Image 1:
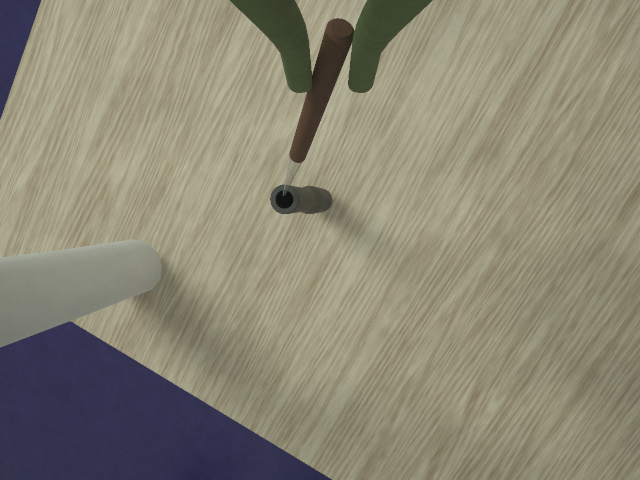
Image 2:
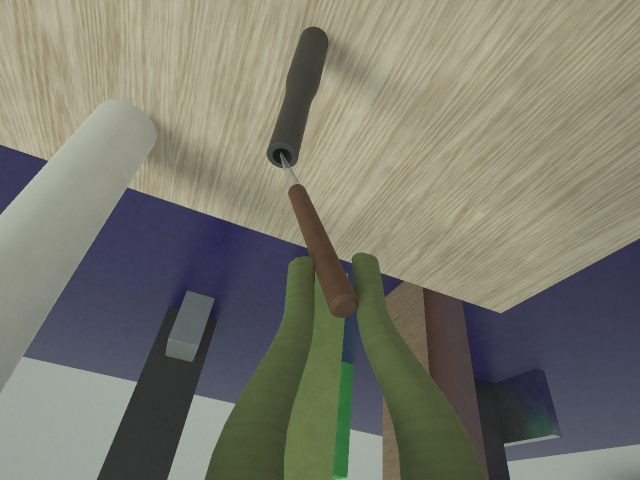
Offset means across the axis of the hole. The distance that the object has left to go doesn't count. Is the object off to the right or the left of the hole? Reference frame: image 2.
It's off to the left.
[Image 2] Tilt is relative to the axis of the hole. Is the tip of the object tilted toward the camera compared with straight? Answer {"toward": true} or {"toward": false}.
{"toward": false}
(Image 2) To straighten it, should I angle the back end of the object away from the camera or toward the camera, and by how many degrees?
Away from the camera, 25.3 degrees
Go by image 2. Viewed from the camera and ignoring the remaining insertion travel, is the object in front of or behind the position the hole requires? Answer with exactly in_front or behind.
in_front
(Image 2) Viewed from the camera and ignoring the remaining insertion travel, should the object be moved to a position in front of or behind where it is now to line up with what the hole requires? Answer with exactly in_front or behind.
behind
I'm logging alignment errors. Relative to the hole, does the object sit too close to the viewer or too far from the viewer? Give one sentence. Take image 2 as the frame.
It sits too close to the viewer.
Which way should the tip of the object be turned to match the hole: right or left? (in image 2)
Right
